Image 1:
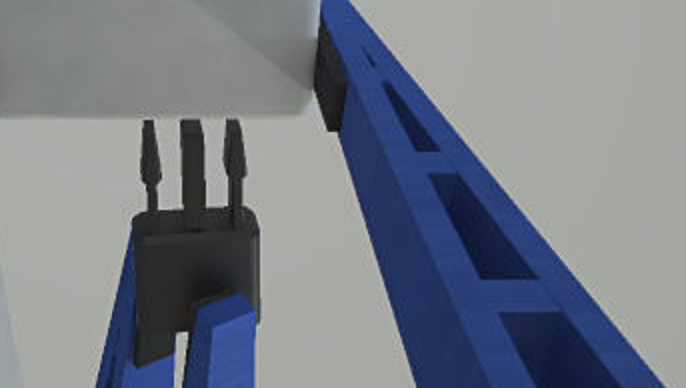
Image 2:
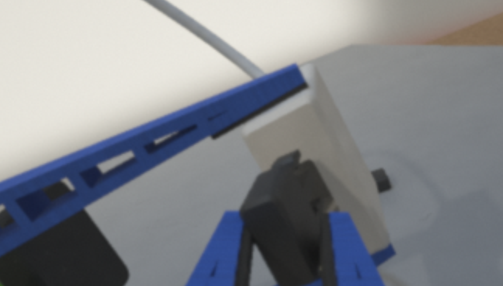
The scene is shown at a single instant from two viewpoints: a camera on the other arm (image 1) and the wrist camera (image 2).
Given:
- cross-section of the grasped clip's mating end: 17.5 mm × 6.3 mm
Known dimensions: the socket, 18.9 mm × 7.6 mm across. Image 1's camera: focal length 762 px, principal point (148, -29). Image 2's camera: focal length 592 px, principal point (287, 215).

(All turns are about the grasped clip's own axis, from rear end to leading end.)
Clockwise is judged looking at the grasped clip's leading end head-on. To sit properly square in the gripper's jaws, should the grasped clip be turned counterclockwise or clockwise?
Counterclockwise

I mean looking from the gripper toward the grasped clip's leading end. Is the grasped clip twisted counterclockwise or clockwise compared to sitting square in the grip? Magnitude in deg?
27.1 deg counterclockwise

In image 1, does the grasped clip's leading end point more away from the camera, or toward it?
Toward

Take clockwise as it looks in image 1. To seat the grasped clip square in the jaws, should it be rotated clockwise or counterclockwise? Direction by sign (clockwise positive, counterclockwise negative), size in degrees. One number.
-27.1
